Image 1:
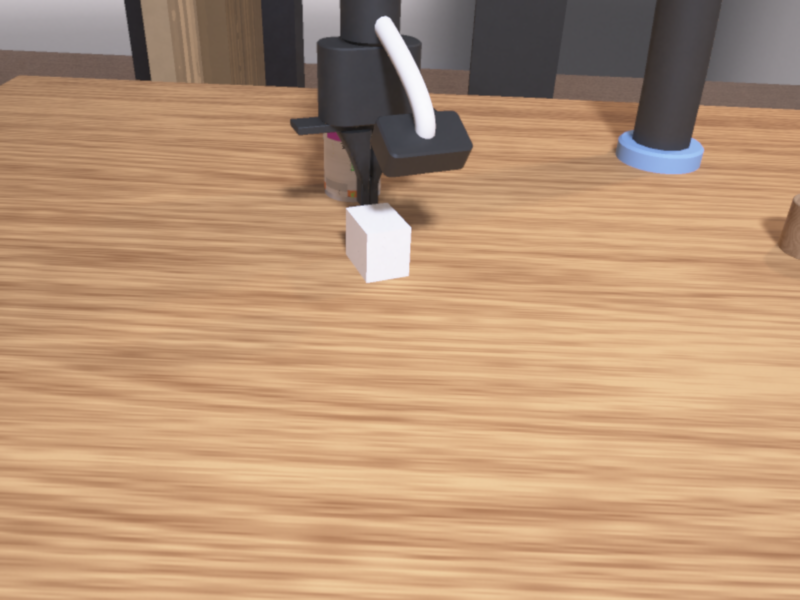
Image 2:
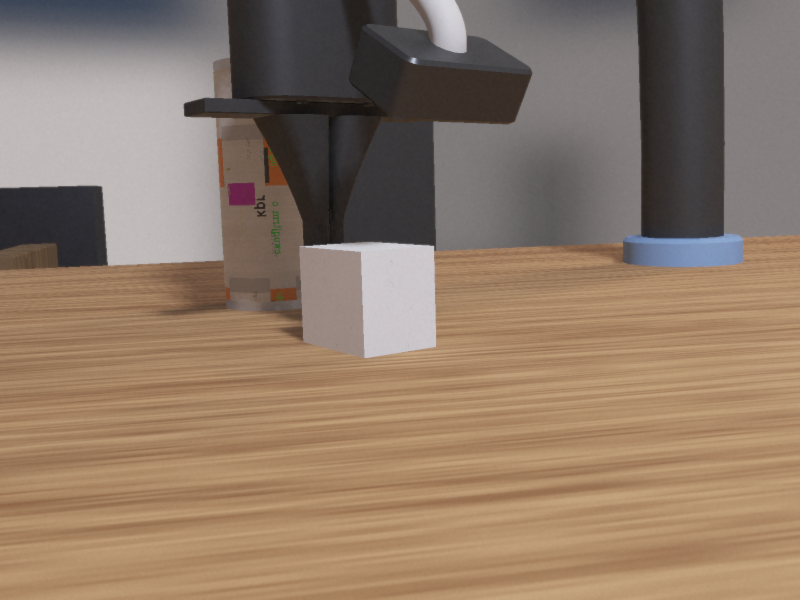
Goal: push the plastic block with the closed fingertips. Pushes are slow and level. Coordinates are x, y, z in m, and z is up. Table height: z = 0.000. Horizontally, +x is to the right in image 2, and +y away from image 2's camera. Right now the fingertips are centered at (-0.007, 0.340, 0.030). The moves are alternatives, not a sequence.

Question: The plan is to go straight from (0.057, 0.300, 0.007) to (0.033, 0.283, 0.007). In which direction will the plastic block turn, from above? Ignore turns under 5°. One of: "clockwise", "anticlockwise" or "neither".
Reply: clockwise

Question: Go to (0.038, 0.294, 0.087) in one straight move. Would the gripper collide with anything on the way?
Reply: No.

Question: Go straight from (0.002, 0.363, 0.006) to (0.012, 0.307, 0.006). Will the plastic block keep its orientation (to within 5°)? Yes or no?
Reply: Yes

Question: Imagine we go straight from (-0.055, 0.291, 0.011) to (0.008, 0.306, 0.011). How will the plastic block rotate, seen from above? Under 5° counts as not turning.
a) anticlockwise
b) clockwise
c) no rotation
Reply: b

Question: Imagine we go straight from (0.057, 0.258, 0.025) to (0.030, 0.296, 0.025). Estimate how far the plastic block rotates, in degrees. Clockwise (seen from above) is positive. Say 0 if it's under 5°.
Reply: -22

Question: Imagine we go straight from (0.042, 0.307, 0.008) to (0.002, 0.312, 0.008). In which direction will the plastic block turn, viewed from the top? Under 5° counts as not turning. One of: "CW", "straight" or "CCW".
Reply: CCW
